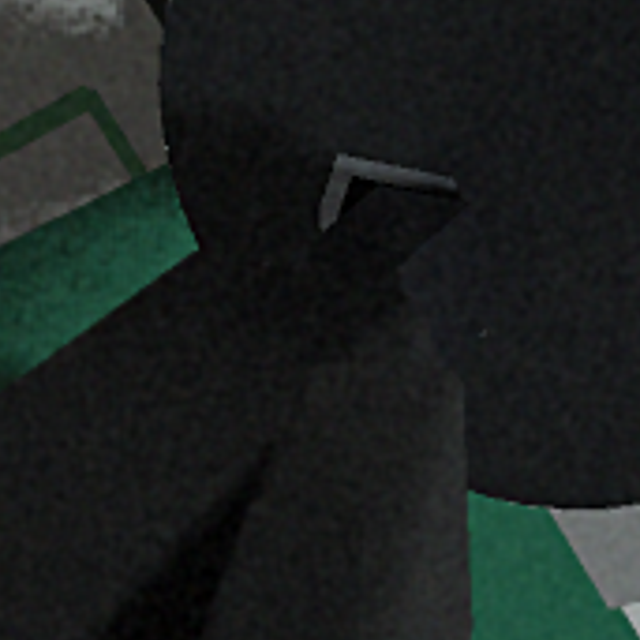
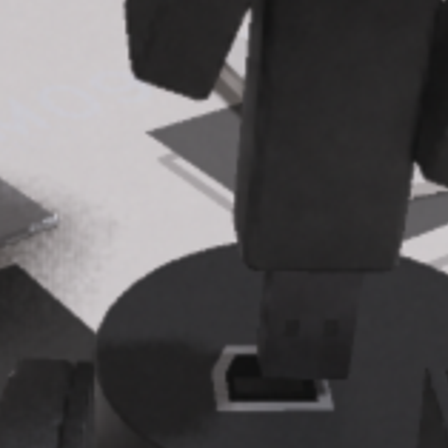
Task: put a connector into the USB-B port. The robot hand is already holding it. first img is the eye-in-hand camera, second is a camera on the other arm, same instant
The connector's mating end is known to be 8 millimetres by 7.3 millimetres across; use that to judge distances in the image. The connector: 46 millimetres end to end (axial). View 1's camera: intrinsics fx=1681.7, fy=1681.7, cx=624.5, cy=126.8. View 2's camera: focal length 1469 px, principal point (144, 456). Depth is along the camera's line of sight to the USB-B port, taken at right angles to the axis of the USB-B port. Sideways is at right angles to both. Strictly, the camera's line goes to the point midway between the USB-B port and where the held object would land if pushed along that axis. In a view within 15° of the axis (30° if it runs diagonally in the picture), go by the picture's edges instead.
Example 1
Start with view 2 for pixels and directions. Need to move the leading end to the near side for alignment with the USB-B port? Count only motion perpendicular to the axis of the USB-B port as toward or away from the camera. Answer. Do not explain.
Yes

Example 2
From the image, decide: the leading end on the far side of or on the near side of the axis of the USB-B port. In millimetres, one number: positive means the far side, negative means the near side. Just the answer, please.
1

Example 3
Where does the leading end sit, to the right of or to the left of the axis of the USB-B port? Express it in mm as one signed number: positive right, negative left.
3

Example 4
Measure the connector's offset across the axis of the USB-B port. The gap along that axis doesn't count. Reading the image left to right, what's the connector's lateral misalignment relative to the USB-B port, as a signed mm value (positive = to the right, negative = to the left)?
+3 mm

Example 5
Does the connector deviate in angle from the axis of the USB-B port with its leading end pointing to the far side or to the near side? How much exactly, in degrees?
Near side, 2.7°

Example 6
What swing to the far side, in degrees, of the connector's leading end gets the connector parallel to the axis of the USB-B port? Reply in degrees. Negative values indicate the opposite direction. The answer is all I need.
2.7

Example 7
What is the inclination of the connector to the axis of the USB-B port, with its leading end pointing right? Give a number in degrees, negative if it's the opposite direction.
-0.8
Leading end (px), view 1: (428, 250)
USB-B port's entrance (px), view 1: (399, 242)
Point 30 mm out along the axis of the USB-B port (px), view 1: (48, 562)
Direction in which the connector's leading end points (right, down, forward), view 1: [0.37, -0.37, 0.85]
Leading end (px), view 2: (299, 358)
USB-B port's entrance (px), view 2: (269, 378)
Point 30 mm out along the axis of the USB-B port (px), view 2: (296, 80)
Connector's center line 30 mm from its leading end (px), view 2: (337, 50)
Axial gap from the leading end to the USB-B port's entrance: 2 mm
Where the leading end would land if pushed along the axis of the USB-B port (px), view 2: (298, 371)
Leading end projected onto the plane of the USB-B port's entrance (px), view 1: (442, 238)

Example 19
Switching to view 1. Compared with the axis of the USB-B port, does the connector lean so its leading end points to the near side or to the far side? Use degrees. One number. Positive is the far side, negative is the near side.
2.7

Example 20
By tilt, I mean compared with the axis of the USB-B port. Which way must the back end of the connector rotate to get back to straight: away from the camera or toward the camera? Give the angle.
Away from the camera, 2.7°
